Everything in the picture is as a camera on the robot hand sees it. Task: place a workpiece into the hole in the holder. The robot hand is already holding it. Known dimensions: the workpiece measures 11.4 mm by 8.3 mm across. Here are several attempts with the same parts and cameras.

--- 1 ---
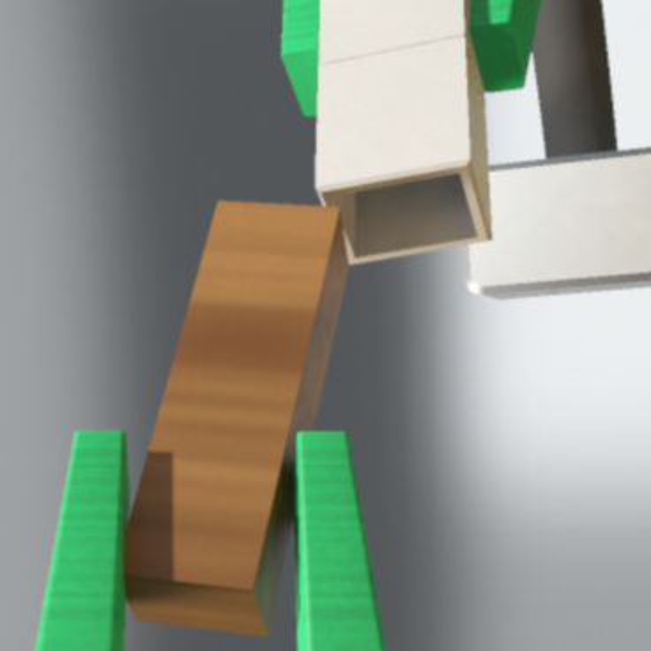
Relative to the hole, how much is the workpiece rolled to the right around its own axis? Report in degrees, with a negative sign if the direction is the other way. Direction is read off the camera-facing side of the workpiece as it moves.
9
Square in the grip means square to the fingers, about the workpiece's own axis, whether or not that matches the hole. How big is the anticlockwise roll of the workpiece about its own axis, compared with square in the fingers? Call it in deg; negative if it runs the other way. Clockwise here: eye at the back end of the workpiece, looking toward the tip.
10
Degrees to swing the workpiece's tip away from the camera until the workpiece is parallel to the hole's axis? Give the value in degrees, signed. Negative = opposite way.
2
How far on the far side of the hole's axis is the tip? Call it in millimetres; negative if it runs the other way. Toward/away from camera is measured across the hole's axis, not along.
-1.9

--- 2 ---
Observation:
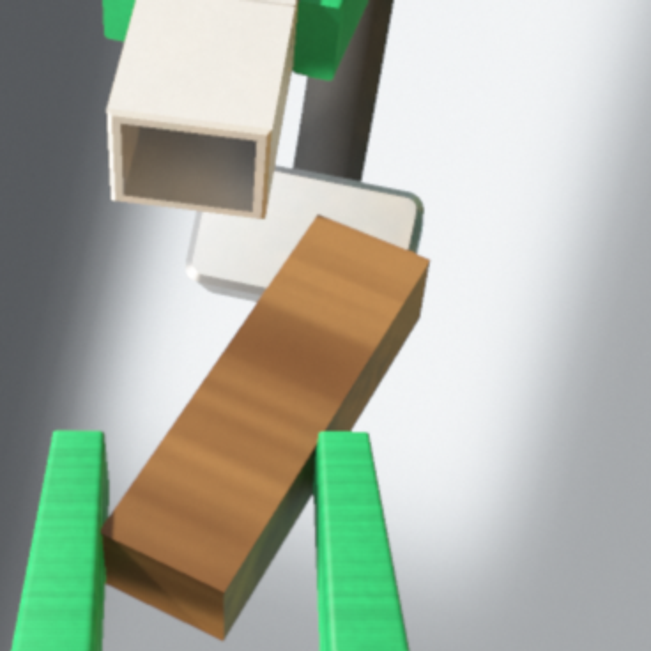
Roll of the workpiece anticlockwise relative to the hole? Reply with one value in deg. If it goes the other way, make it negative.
1
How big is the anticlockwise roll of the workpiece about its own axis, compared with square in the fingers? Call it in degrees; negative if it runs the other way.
0
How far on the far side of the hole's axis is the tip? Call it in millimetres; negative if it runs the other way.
6.4

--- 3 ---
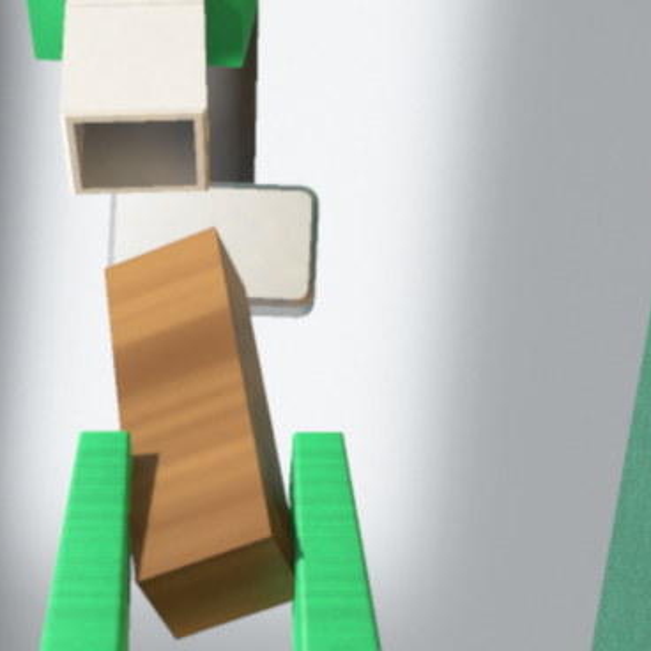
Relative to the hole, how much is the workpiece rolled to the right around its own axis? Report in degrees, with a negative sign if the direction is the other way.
-20
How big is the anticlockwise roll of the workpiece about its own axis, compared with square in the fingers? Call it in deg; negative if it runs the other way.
22
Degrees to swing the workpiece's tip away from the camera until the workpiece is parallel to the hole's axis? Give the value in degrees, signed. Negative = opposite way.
-8
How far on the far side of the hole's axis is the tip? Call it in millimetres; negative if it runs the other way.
-0.2
